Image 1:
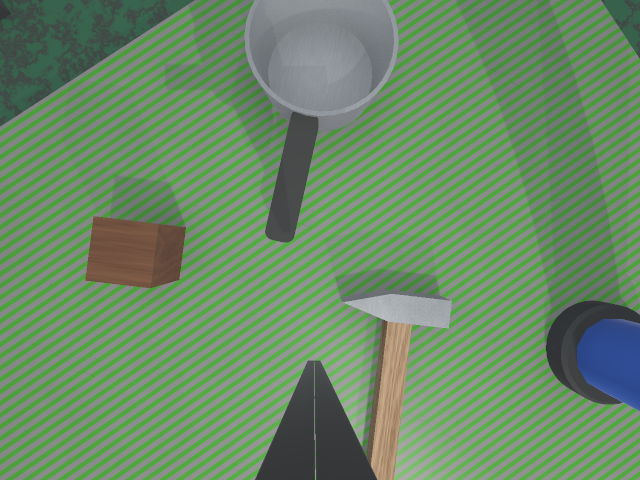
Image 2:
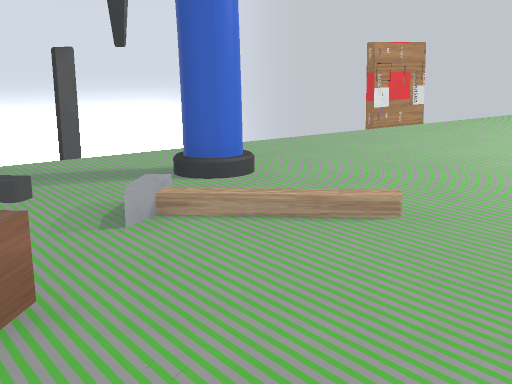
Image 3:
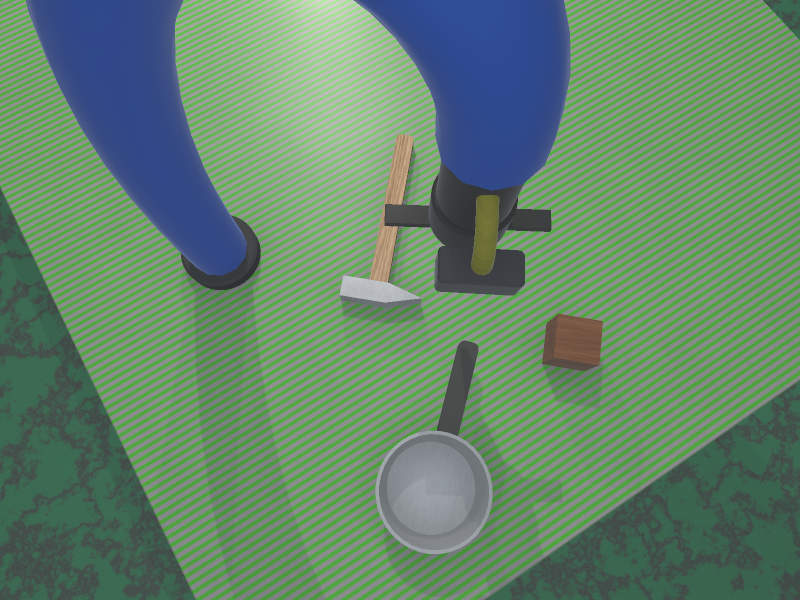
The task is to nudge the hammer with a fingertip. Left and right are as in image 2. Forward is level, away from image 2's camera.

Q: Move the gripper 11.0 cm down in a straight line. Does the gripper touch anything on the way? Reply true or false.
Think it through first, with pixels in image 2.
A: Path of the gripper's tip: [120, 47] to [129, 207]
Height above the table: 13.2 cm to 2.1 cm
Nothing is in the way.
Answer: false
